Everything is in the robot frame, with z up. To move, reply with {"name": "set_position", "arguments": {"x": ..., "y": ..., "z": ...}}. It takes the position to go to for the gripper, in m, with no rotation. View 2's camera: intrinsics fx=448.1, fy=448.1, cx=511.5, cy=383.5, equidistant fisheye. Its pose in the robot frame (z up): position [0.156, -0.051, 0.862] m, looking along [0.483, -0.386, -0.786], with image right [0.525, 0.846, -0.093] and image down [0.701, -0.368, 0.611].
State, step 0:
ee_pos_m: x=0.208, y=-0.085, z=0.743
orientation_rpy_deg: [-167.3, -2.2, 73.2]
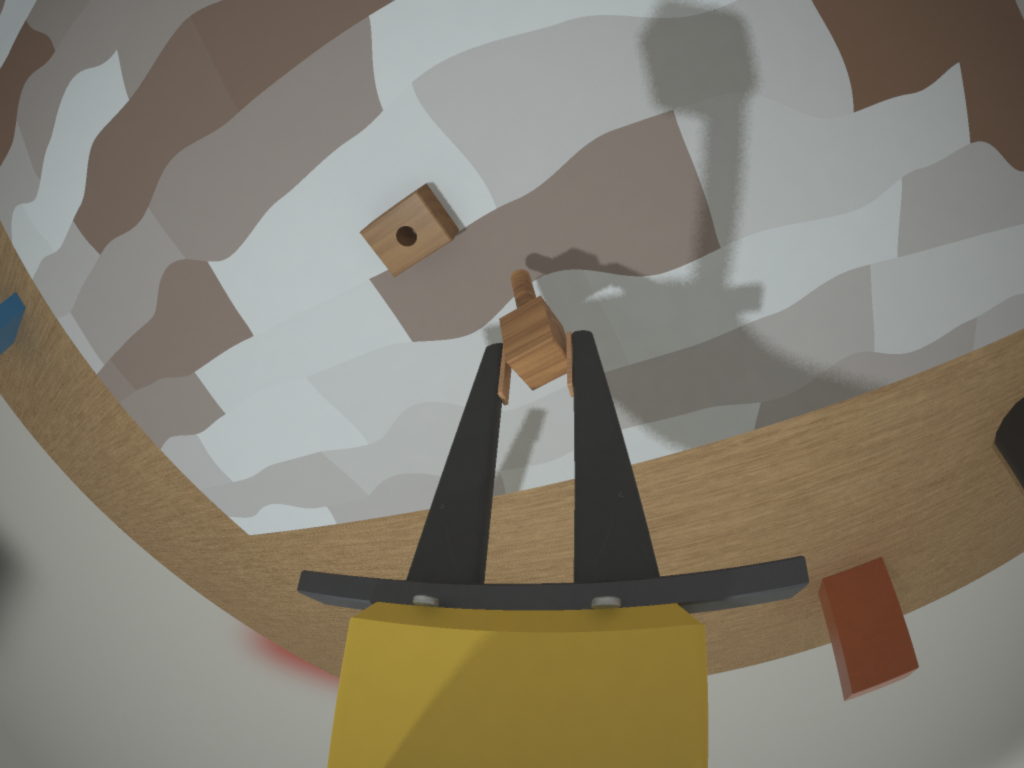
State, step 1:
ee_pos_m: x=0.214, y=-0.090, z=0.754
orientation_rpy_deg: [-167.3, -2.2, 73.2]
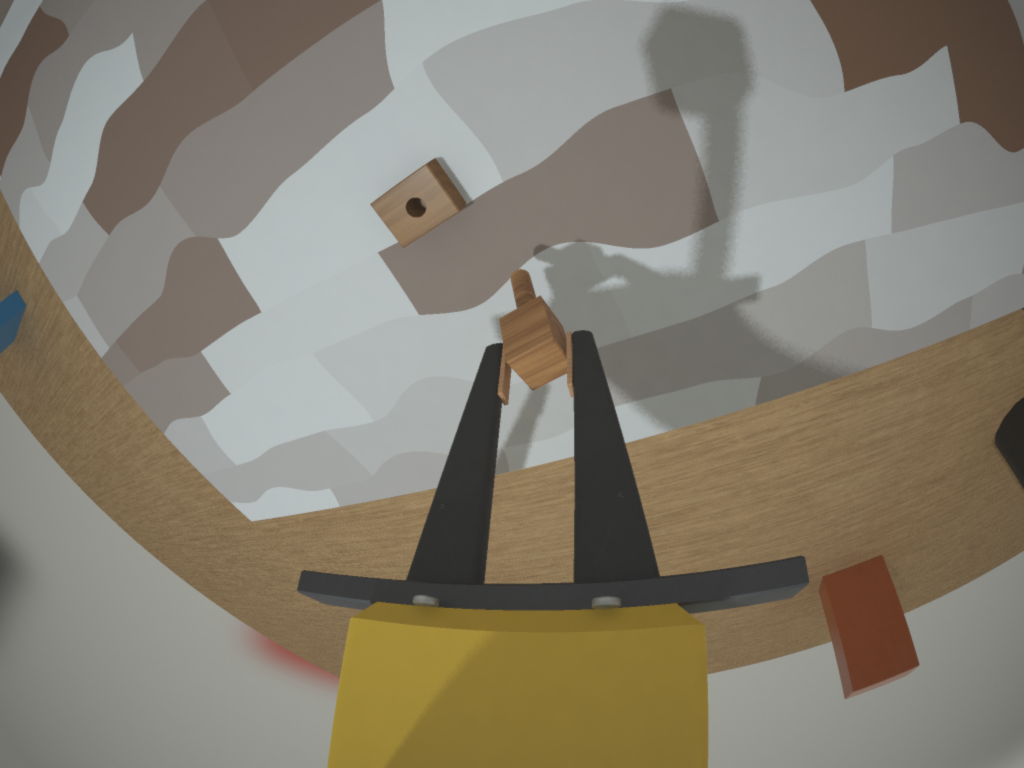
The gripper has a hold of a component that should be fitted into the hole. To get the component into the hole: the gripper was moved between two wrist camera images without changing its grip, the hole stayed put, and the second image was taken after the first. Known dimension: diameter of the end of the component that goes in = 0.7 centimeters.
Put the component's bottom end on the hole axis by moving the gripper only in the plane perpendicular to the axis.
{"name": "set_position", "arguments": {"x": 0.175, "y": -0.112, "z": 0.754}}

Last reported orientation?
[-167.3, -2.2, 73.2]
